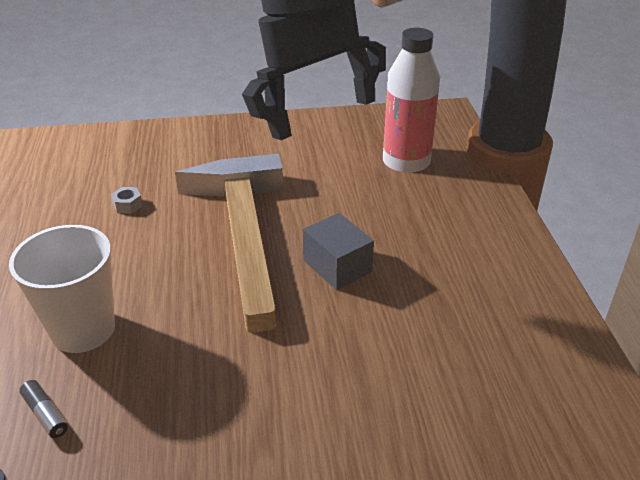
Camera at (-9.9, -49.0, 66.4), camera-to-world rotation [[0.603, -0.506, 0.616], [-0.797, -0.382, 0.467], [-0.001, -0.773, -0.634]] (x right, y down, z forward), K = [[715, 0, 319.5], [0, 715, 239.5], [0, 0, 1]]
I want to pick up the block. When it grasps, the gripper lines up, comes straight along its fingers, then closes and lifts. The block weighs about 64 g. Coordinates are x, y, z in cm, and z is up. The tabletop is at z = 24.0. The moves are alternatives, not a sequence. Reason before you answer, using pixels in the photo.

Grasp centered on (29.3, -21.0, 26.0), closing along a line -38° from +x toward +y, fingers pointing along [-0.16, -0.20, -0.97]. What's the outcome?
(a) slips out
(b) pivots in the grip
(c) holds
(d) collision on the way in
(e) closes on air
Open fingertips: (290, 255) and (378, 241)
Their height above the table: 2.0 cm
Way in: clear.
The fingers overlap it by 1.8 cm from their tips.
Width at the pads: 4.9 cm
Once gripped, the pads press on it about 10° from head-on.
Weight: about 64 g
Center of mass: (337, 250)
The pads can hold that.
Answer: c

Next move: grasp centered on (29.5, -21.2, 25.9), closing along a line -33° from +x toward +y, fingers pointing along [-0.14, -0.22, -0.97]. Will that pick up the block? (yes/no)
Open fingertips: (295, 258) and (380, 238)
Their height above the table: 1.9 cm
Way in: clear.
The fingers overlap it by 1.9 cm from their tips.
Width at the pads: 4.5 cm
Once gripped, the pads press on it about 10° from head-on.
Weight: about 64 g
Center of mass: (337, 250)
The pads can hold that.
Answer: yes
